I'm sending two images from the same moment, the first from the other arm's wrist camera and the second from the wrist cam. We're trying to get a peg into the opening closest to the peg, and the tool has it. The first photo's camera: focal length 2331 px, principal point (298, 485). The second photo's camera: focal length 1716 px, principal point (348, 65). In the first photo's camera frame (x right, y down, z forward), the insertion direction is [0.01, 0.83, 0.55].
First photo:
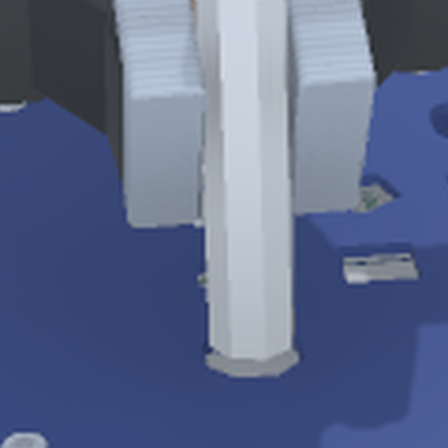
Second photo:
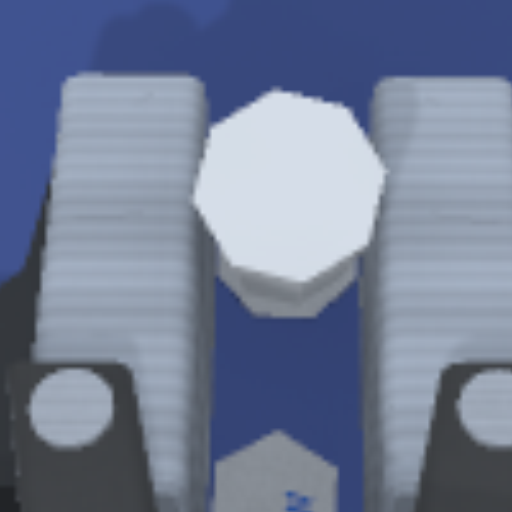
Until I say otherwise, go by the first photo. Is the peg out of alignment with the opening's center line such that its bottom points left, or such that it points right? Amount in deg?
0°
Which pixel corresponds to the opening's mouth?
(252, 351)
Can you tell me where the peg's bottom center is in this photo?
(252, 338)
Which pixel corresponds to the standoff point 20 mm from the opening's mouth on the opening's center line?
(248, 210)
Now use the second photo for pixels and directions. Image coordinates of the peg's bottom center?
(287, 239)
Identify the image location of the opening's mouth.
(287, 246)
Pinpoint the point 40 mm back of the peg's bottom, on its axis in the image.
(289, 196)
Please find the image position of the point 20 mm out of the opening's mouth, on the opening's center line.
(287, 229)
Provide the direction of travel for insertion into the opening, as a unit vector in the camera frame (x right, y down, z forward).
[-0.04, 0.17, 0.99]
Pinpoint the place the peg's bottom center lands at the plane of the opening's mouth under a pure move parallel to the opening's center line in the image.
(287, 240)
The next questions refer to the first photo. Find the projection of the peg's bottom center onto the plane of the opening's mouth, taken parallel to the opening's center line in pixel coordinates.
(252, 353)
